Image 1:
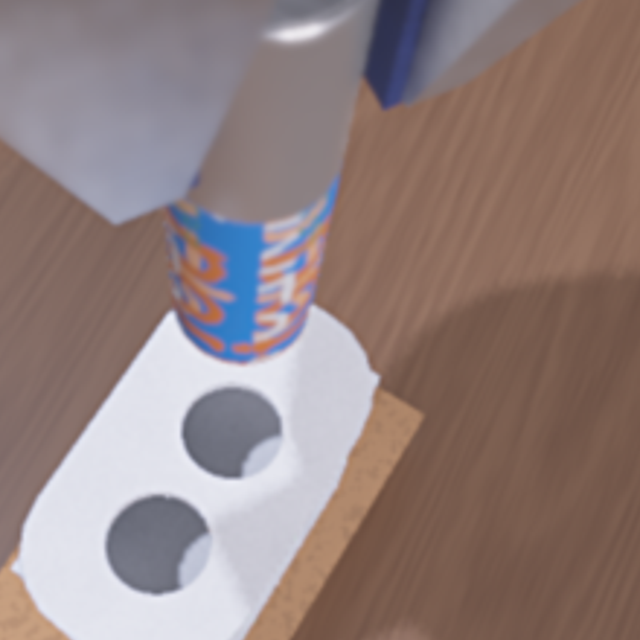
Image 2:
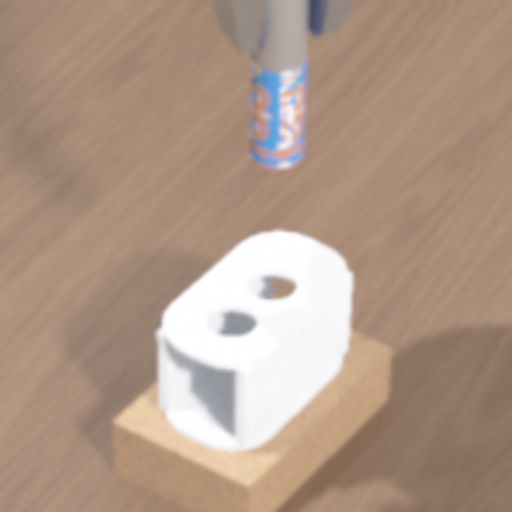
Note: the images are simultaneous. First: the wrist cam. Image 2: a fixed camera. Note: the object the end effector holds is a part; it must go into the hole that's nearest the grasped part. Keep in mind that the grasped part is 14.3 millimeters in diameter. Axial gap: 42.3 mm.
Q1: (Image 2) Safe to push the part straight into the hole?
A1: Yes. It's lined up and straight, so guide it straight in.
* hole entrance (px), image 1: [232, 430]
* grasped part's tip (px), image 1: [241, 303]
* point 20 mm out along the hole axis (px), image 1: [235, 380]
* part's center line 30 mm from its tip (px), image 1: [252, 132]
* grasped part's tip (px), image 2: [275, 154]
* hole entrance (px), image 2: [272, 285]
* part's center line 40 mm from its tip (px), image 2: [279, 17]
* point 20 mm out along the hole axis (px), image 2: [273, 224]
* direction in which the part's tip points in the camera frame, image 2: [-0.01, 0.64, 0.77]
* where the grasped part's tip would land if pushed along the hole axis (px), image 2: [272, 285]
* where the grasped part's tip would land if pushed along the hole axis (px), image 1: [232, 430]
